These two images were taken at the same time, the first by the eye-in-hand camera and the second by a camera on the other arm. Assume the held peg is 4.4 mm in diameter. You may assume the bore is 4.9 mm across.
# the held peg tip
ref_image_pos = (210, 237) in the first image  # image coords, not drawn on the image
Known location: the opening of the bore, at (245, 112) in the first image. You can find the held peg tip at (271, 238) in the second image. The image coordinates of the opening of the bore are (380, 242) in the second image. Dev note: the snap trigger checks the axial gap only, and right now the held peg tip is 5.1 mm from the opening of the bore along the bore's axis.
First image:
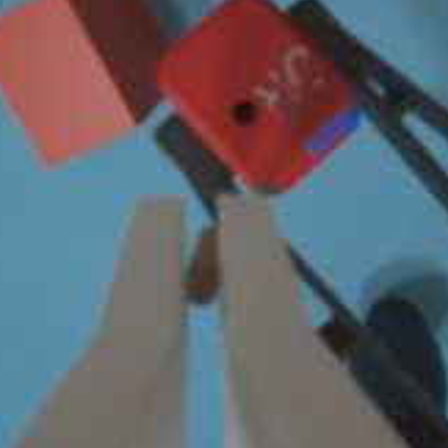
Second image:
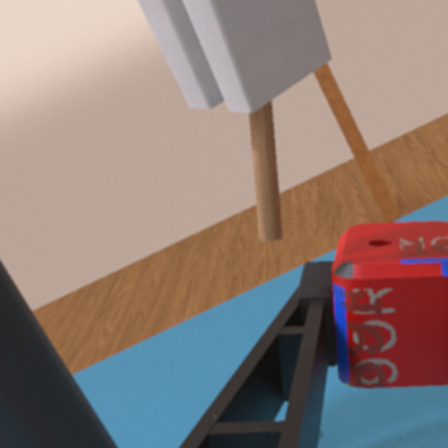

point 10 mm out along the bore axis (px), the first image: (248, 112)
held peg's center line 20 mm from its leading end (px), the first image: (206, 257)
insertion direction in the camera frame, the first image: [0.00, -0.05, 1.00]
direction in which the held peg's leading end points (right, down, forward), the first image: [0.04, -0.03, 1.00]
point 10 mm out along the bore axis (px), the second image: (378, 194)
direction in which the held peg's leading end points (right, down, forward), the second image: [0.05, 0.98, 0.19]
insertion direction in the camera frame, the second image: [0.03, 0.97, 0.24]
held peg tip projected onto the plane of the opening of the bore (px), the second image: (273, 264)
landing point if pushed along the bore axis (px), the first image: (209, 232)

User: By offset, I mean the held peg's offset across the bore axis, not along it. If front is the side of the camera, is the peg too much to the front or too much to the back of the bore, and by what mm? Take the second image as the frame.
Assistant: Too much to the front, 10 mm.

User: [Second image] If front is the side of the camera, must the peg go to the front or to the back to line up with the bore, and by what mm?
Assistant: To the back, 10 mm.

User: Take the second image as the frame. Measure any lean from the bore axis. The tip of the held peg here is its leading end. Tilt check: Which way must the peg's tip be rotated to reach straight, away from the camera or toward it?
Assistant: The tip must be rotated 3° away from the camera.

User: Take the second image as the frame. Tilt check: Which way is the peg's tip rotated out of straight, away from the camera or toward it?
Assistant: The tip is rotated 3° toward the camera.

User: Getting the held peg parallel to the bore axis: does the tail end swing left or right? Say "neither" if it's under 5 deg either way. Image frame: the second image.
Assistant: neither

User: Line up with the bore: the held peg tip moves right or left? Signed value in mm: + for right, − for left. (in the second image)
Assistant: +21

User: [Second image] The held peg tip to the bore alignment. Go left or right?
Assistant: right

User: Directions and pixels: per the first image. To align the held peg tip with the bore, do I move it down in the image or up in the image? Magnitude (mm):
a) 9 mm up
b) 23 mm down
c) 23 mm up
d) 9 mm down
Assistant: c

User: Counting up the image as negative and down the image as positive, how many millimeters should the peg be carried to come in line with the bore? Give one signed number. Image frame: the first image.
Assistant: -23 mm

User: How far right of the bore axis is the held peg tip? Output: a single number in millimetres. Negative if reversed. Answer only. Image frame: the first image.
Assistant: -7

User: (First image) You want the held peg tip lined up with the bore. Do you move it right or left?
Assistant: right
